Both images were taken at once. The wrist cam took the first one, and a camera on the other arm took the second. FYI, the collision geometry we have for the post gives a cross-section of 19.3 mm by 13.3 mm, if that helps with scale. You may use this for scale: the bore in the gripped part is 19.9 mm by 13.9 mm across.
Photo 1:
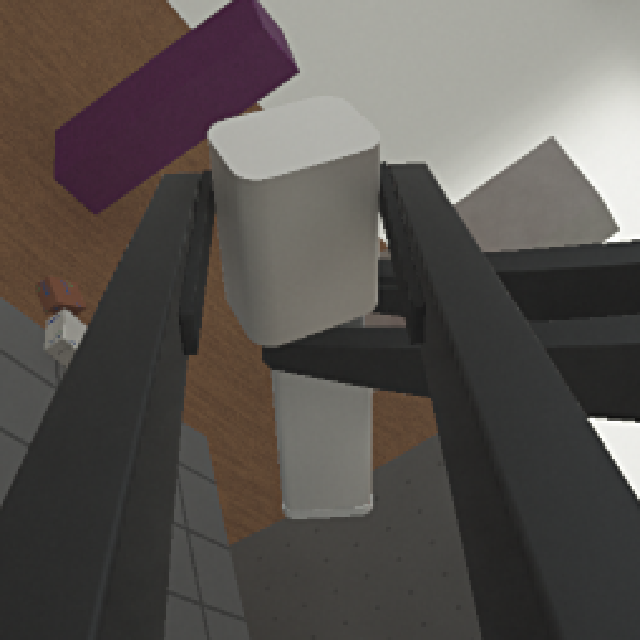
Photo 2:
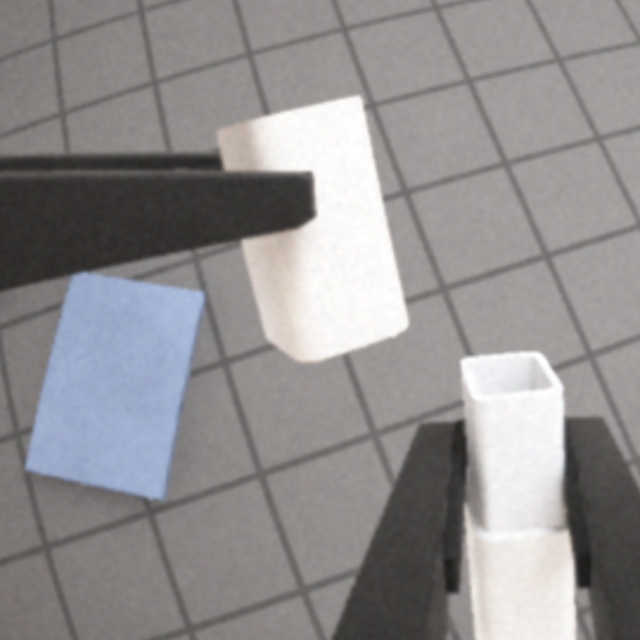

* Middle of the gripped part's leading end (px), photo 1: [301, 299]
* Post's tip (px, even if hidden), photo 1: [316, 257]
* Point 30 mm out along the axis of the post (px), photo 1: [311, 123]
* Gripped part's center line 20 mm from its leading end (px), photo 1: [296, 208]
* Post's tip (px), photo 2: [509, 374]
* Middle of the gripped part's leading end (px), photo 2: [334, 332]
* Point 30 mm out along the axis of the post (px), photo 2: [501, 179]
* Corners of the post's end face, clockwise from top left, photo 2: [460, 358], [539, 351], [564, 391], [473, 400]
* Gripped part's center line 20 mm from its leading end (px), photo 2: [304, 205]
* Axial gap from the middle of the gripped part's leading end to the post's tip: 7.9 mm
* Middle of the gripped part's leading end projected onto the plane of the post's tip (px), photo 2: [339, 381]
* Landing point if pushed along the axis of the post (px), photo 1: [303, 335]
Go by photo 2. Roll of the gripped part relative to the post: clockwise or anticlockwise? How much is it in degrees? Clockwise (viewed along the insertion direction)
Anticlockwise, 23°
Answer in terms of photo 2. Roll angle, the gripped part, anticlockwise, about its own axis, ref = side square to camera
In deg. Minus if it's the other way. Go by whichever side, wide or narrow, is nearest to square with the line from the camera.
16
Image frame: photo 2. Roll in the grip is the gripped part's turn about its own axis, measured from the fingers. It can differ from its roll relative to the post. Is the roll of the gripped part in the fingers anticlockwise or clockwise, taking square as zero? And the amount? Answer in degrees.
Anticlockwise, 23°
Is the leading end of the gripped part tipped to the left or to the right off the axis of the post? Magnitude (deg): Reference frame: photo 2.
Right, 8°
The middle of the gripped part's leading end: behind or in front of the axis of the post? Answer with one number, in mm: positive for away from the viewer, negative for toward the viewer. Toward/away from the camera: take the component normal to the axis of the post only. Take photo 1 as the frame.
-26.4
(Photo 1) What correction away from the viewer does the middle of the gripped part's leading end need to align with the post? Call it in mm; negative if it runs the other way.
26.4
